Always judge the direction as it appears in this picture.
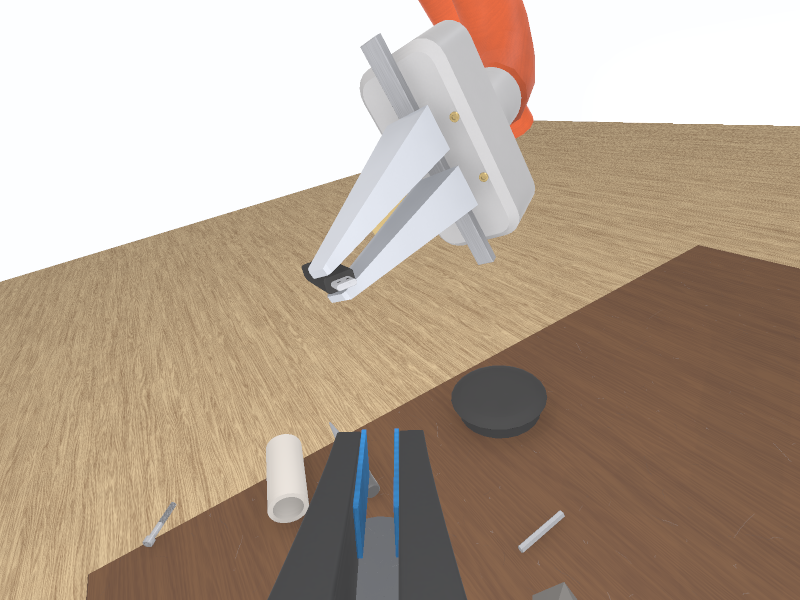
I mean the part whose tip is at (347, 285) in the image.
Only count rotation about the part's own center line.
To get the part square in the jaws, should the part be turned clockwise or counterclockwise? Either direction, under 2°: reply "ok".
Counterclockwise
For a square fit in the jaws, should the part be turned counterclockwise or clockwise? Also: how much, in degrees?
Counterclockwise, 18°
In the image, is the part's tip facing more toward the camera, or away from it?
Toward
